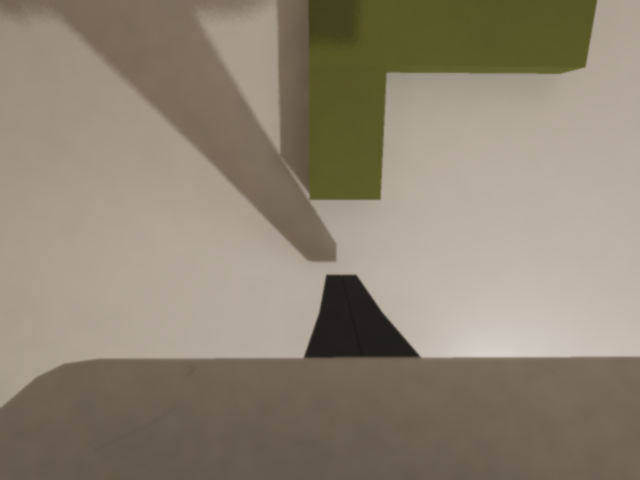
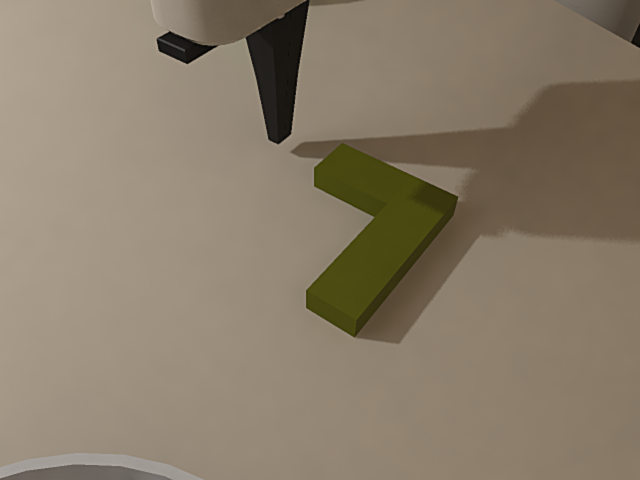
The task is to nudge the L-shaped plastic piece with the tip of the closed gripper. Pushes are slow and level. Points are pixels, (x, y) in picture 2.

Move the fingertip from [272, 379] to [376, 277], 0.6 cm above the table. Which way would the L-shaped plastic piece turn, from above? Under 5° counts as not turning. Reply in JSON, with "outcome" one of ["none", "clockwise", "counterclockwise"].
{"outcome": "counterclockwise"}
